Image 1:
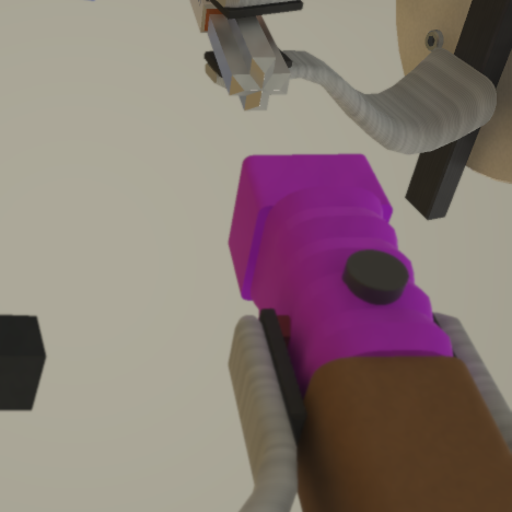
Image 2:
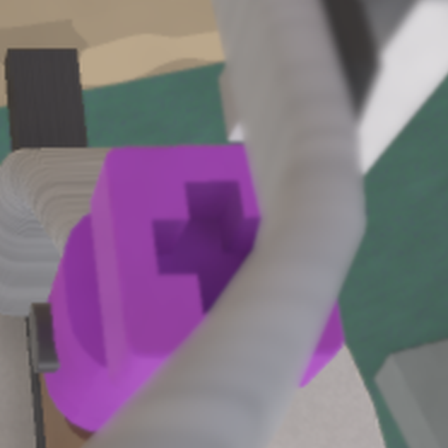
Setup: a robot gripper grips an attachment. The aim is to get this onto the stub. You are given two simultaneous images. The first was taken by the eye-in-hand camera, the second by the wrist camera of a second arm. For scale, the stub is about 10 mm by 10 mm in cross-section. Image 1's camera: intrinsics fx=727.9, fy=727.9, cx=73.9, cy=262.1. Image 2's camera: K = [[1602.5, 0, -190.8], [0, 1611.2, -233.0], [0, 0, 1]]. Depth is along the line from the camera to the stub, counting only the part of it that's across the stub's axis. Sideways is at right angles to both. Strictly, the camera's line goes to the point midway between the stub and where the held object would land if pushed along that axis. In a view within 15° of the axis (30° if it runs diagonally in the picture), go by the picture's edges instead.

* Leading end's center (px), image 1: [293, 202]
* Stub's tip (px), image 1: [262, 90]
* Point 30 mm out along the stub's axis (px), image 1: [306, 194]
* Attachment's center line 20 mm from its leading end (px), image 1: [331, 305]
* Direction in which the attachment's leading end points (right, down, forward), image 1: [-0.01, -0.68, 0.73]
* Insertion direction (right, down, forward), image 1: [-0.01, -0.66, 0.75]
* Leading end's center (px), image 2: [221, 245]
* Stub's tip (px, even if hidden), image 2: [296, 121]
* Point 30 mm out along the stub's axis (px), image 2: [199, 265]
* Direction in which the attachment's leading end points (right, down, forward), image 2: [-0.03, -0.55, -0.83]
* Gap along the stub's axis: 29.4 mm
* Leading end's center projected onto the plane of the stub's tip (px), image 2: [320, 101]
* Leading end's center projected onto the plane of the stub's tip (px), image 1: [252, 99]
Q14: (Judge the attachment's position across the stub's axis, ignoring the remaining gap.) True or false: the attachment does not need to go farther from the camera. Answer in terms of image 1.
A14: True
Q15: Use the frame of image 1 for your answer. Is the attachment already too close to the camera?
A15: No
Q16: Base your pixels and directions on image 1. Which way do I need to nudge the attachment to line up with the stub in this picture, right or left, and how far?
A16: Right, 2.0 mm
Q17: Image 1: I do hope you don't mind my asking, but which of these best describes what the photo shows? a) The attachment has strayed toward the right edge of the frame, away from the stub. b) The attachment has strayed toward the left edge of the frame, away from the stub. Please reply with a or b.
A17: b
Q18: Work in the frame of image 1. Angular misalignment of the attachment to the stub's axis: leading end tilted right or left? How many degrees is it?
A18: 1.0° right
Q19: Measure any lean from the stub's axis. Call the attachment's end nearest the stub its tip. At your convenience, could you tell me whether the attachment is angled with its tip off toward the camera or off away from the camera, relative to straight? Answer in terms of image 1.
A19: Toward
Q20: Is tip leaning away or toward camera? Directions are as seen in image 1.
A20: toward
